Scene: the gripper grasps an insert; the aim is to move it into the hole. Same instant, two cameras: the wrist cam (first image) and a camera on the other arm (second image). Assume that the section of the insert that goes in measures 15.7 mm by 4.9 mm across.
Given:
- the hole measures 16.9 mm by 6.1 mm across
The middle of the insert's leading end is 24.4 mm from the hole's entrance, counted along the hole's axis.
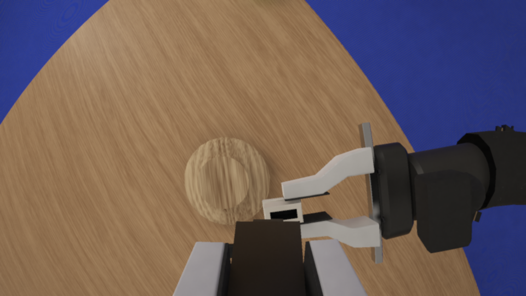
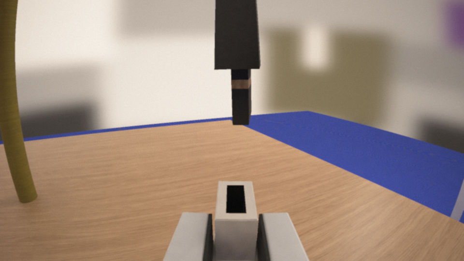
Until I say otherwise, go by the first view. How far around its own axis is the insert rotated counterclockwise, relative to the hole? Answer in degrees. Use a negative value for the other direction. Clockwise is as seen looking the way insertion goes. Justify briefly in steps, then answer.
Across its leading end, its midline runs from [254, 223] to [282, 223]
Matched to the hole, that would run from [254, 225] to [282, 221]
So it's rolled about 7° clockwise
=> -7
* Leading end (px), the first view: [268, 223]
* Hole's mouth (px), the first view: [283, 215]
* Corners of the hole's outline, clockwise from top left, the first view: [269, 212], [296, 208], [297, 218], [271, 221]
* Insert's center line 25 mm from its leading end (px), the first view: [268, 238]
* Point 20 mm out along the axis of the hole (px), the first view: [285, 222]
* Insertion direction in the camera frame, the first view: [0.03, 0.04, 1.00]
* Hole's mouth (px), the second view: [235, 197]
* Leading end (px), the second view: [242, 118]
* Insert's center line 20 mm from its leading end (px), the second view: [241, 56]
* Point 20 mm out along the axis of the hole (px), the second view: [236, 140]
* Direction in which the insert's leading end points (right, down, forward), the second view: [0.03, 0.95, 0.30]
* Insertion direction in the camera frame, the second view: [-0.01, 0.95, 0.30]
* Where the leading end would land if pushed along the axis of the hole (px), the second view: [241, 184]
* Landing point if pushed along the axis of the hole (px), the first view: [268, 214]
